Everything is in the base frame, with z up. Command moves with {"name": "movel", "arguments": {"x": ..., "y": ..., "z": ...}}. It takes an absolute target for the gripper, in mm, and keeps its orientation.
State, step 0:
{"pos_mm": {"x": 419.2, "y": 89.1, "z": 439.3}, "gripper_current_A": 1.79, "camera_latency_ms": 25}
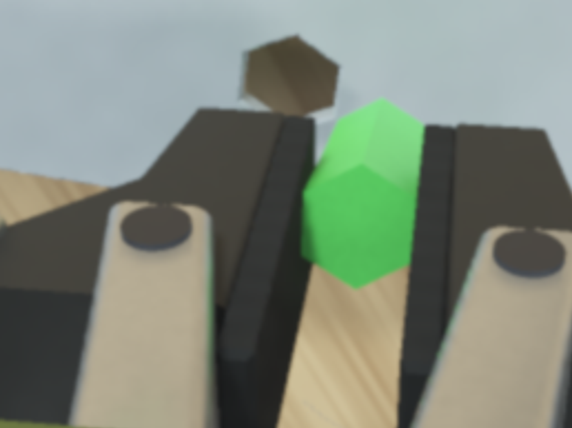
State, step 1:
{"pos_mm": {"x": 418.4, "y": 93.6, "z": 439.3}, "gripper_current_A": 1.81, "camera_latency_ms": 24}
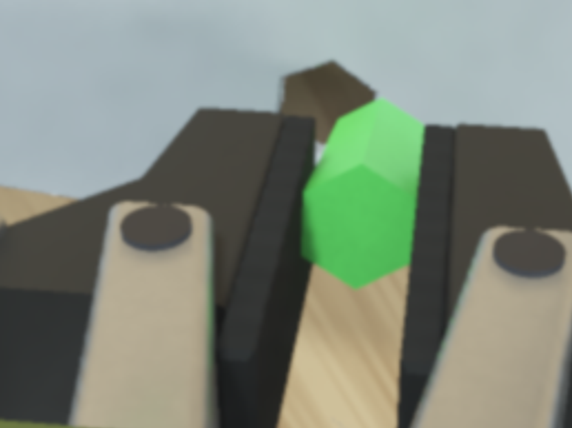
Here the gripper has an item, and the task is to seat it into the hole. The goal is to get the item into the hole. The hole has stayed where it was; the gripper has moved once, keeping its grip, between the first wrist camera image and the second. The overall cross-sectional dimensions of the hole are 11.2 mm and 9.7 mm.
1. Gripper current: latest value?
1.81 A
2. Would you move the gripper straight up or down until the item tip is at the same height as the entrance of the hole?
{"name": "movel", "arguments": {"x": 418.4, "y": 93.6, "z": 431.4}}
